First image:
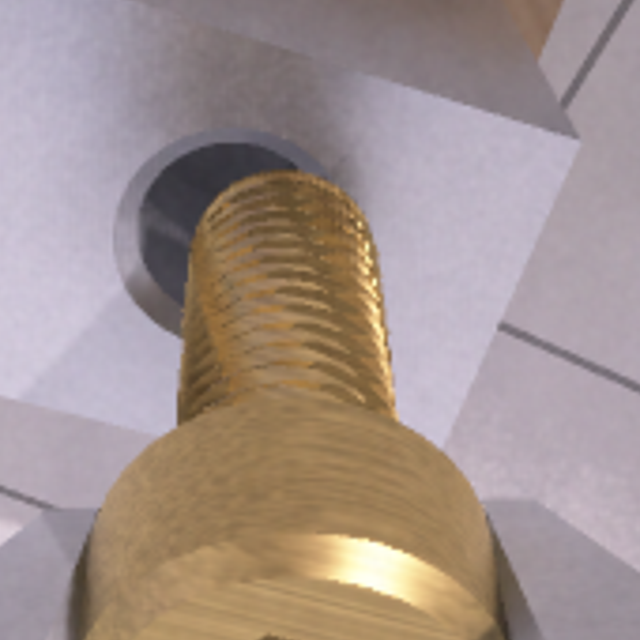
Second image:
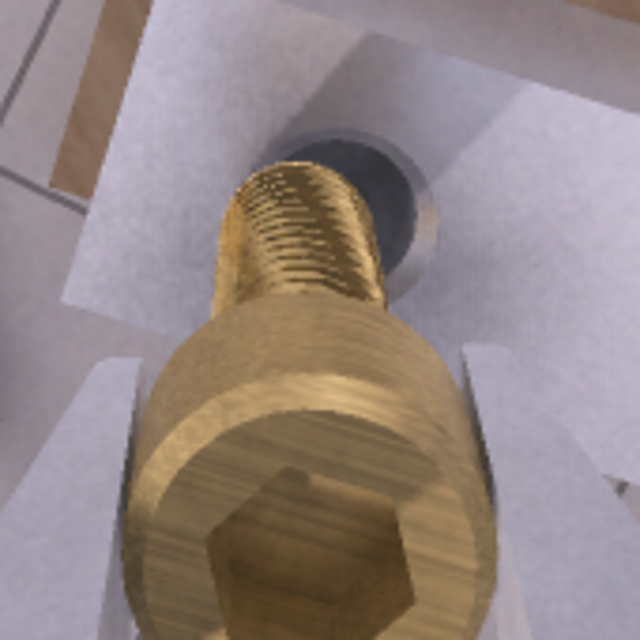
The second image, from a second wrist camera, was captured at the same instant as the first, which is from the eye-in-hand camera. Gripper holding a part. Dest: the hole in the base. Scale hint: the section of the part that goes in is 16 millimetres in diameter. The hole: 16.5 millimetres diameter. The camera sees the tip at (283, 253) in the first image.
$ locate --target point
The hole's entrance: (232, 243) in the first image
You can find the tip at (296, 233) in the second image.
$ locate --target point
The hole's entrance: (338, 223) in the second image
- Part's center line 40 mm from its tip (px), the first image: (289, 535)
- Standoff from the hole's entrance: 2 mm
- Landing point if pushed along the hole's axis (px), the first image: (281, 241)
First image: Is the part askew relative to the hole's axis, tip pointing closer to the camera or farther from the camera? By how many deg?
Closer, 1.3°
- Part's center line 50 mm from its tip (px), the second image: (307, 502)
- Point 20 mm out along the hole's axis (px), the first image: (237, 354)
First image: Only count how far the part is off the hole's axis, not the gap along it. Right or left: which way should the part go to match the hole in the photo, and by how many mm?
Left, 4 mm
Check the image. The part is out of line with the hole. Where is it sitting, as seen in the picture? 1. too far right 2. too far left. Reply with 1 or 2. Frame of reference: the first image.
1
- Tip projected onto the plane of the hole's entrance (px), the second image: (297, 224)
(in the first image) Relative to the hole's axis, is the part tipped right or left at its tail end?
Left
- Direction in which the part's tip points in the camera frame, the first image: [0.00, -0.59, 0.81]
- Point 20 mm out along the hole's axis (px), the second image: (339, 310)
